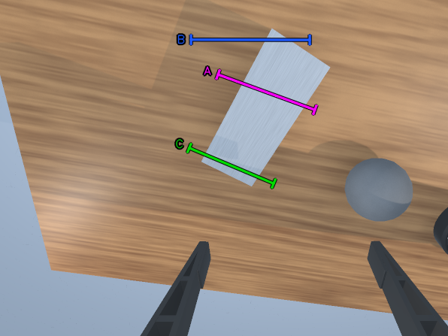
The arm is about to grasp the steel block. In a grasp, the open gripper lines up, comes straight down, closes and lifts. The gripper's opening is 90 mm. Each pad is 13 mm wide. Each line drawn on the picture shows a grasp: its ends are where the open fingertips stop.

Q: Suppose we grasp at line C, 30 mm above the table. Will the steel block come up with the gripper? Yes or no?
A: No
